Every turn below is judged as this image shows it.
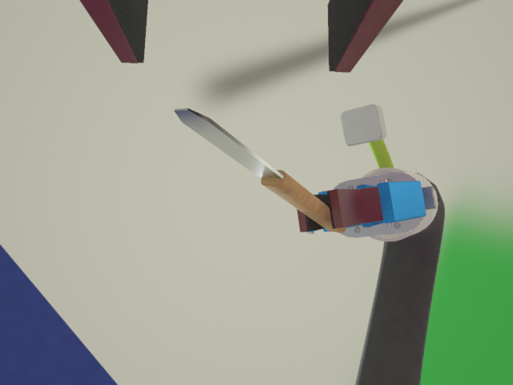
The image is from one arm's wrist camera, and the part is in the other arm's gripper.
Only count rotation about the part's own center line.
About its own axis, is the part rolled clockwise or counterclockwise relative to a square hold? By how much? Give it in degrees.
Clockwise, 16°
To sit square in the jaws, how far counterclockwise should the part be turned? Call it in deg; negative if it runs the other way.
16
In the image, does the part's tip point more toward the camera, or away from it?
Toward
